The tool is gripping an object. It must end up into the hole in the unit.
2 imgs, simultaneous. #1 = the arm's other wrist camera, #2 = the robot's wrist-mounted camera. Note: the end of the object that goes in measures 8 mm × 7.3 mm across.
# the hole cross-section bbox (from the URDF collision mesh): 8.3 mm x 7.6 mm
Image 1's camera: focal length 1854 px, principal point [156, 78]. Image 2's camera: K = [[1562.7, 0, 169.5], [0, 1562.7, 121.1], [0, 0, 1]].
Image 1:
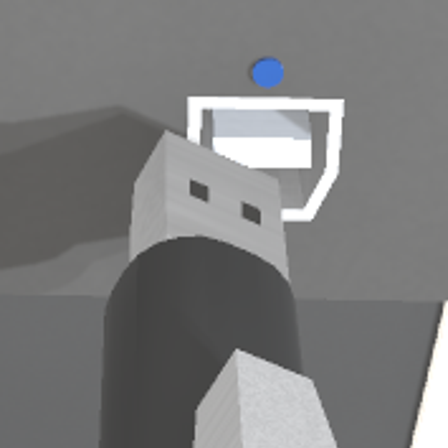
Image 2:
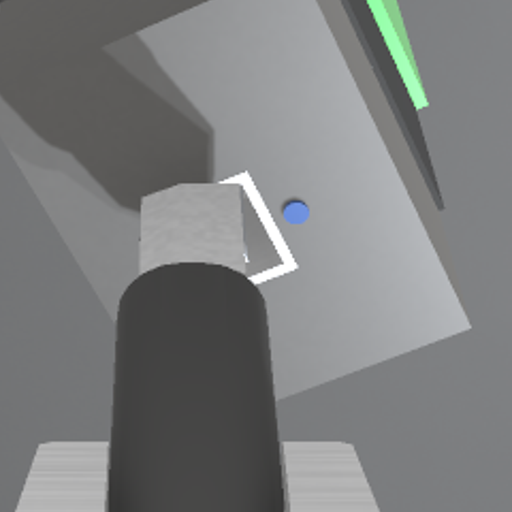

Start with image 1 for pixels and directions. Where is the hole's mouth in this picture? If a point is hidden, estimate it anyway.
[262, 159]
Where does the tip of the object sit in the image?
[195, 196]
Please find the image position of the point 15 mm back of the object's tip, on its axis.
[200, 340]
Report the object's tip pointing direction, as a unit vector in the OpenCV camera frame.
[0.00, -0.49, 0.87]
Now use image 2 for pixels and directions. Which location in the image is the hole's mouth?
[219, 241]
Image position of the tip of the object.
[190, 227]
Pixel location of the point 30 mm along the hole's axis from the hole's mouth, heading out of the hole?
[232, 506]
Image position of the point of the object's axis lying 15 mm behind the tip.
[192, 348]
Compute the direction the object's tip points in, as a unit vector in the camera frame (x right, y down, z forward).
[0.00, -0.49, 0.87]
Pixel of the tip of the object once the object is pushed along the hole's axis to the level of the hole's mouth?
[189, 200]
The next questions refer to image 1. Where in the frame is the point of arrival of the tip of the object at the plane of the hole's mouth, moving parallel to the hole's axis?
[194, 165]
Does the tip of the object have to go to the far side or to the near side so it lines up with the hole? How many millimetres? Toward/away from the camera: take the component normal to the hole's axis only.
0 mm
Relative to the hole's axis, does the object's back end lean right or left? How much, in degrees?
0 degrees
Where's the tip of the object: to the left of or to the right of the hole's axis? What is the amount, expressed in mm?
left, 4 mm
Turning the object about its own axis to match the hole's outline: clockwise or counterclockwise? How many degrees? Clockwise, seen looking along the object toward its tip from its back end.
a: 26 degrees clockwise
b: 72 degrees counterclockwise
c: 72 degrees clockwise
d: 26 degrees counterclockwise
d
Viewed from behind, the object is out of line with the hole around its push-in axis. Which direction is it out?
Clockwise
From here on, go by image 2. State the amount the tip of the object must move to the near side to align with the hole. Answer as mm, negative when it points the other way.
-4
